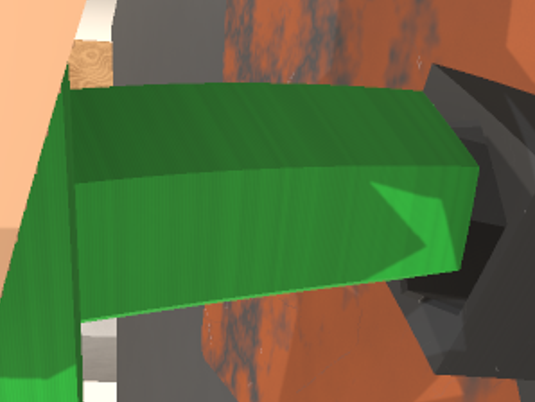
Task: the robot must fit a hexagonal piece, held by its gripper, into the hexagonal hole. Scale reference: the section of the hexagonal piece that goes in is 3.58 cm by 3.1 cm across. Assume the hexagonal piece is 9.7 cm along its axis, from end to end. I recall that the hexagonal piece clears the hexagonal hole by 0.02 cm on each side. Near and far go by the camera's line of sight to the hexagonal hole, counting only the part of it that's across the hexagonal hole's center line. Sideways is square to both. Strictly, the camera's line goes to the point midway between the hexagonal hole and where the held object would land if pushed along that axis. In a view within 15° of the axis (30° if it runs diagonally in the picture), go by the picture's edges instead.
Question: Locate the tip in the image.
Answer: (410, 189)
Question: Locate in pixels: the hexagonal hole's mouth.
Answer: (439, 213)
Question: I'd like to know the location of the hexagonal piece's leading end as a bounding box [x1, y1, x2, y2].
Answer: [355, 95, 477, 278]
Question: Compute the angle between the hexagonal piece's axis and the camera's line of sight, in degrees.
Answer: 48
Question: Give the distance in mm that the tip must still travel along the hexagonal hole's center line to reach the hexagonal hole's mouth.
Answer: 6 mm
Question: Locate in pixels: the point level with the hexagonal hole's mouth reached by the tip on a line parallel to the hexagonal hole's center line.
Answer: (435, 193)
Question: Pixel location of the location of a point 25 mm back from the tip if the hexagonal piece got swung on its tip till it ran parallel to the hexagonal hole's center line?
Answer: (284, 169)
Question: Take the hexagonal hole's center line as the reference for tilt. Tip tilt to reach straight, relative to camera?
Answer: 10° toward the camera.
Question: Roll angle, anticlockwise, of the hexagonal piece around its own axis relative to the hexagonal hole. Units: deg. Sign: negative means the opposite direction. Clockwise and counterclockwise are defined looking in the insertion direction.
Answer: +15
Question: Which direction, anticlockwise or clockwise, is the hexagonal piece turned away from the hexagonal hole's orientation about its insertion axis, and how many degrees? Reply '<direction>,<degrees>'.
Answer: anticlockwise,15
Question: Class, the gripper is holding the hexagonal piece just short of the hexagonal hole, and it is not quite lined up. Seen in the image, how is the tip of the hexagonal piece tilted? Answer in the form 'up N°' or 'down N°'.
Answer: up 8°
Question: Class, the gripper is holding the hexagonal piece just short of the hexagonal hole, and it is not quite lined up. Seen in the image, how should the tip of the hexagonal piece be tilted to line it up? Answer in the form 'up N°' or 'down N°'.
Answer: down 8°
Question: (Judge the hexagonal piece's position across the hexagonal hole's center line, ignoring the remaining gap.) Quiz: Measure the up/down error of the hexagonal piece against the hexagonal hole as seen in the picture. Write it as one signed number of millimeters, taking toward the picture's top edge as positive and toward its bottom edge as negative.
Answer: +3 mm
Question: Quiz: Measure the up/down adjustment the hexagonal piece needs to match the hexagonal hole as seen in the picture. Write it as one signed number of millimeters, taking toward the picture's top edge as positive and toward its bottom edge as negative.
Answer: -3 mm
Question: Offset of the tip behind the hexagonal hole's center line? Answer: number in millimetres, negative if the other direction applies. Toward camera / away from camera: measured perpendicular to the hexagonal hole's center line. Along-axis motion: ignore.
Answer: +2
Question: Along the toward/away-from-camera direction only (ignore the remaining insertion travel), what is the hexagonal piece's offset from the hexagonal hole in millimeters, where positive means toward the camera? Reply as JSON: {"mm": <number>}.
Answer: {"mm": -2}
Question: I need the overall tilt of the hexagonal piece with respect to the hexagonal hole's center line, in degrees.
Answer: 13
